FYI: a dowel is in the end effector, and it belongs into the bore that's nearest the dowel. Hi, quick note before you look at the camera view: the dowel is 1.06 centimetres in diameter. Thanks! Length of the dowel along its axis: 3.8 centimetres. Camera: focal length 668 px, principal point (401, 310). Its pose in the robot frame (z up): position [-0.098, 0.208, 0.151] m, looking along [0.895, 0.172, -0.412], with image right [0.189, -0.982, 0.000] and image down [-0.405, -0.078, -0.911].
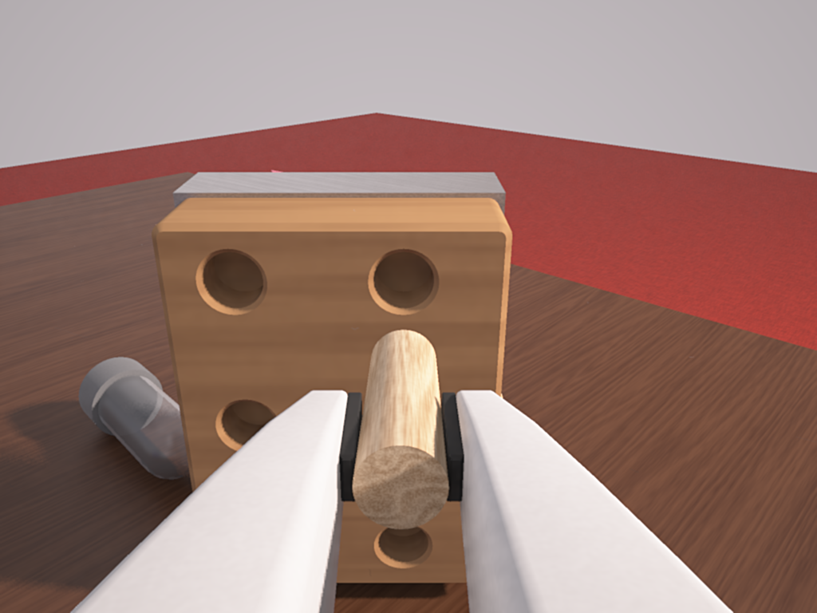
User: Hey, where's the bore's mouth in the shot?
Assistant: (403, 282)
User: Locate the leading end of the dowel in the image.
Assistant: (403, 360)
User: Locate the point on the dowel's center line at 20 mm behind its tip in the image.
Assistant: (402, 415)
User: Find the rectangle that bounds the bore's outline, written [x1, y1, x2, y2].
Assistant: [373, 253, 434, 310]
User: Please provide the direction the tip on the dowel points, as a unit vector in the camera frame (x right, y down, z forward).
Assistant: [0.01, -0.30, 0.95]
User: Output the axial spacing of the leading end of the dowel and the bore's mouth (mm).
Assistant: 40.2
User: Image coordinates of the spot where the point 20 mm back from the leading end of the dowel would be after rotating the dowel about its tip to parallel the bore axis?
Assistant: (403, 430)
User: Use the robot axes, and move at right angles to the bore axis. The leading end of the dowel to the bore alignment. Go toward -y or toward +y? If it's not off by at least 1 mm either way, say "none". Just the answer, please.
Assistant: none
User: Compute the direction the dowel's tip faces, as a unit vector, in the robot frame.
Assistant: [0.98, 0.18, -0.12]
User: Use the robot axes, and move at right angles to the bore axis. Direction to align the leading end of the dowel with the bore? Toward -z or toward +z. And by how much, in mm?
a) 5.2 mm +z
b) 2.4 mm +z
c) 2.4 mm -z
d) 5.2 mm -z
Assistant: c
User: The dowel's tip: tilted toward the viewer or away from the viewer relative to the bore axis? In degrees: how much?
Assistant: 7° away
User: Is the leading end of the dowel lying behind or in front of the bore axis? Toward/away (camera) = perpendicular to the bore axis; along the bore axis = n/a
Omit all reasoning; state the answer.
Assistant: In front
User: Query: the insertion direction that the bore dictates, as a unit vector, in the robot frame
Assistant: [0.98, 0.19, 0.00]
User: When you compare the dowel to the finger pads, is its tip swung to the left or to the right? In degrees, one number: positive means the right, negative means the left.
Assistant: 1
